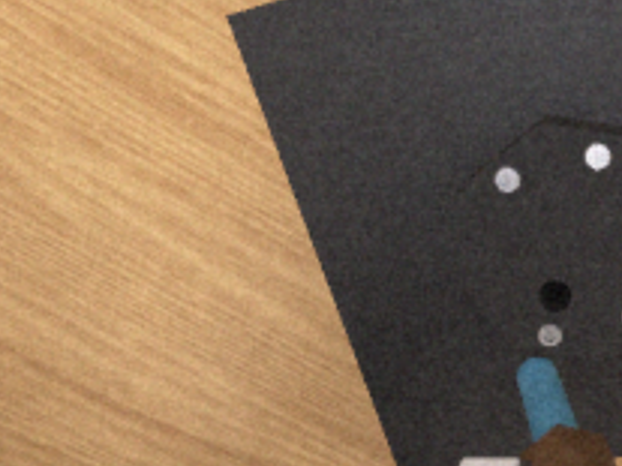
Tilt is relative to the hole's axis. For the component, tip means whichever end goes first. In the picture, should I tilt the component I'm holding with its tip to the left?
No
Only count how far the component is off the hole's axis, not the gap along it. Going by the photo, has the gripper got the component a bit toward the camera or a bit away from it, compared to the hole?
A bit away from the camera, 1.5 mm.
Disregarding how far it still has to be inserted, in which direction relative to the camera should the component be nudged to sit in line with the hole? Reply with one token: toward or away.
toward
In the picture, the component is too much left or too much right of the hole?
Too much left
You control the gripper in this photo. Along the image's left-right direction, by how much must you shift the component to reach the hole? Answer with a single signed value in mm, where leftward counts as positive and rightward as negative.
-1.6 mm
